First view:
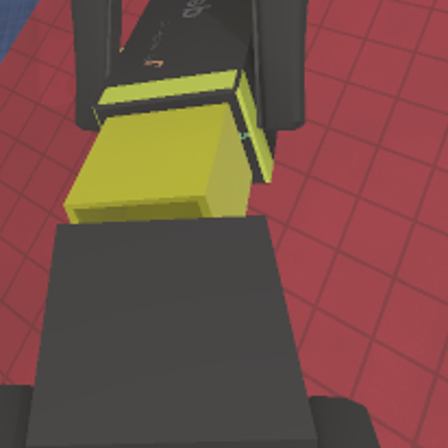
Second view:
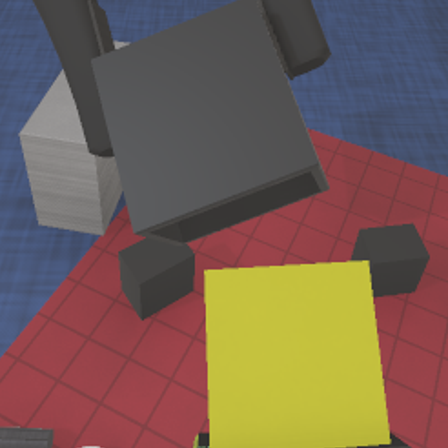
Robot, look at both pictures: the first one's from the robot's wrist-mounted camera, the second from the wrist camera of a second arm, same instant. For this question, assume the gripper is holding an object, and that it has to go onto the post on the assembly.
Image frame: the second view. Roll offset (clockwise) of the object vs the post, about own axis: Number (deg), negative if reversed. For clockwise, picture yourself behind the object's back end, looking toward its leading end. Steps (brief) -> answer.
Across its leading end, its midline runs from (158, 241) to (325, 178)
Matched to the post, that would run from (152, 238) to (325, 183)
So it's rolled about 15° clockwise
So: 15
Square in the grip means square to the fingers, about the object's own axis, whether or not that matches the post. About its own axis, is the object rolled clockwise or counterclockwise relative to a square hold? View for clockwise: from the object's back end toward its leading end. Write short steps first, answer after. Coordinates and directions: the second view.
Across its leading end, its midline runs from (158, 241) to (325, 178)
Square in the fingers, that would run from (161, 242) to (324, 176)
So it's rolled about 6° counterclockwise
So: counterclockwise
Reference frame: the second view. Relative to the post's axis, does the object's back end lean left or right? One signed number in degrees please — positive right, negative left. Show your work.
Leading end at (241, 210)
20 mm back along its center line: (201, 88)
If it were straight, that would be at (234, 79)
The difference has a component of 33.4 px left
At about 6.47 px/mm, that's 33.4 / 6.47 = 5.2 mm
Its back end leans asin(5.2 / 20) = 15° that way, so its leading end points right
So: -15
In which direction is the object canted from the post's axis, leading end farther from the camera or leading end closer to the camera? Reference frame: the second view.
closer
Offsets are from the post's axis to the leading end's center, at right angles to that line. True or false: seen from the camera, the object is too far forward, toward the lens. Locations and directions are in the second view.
True
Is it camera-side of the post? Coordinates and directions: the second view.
Yes.
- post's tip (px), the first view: (146, 240)
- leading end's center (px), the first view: (164, 273)
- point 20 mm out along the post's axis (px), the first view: (104, 369)
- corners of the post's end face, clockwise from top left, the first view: (63, 205), (204, 195), (234, 277), (95, 280)
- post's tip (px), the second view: (281, 268)
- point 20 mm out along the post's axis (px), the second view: (271, 132)
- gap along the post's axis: 8.1 mm
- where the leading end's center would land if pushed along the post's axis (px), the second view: (244, 269)
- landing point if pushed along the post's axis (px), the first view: (178, 227)
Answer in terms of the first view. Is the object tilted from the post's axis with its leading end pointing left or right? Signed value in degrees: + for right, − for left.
-15
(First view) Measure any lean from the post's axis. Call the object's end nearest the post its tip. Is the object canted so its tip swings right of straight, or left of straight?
Left
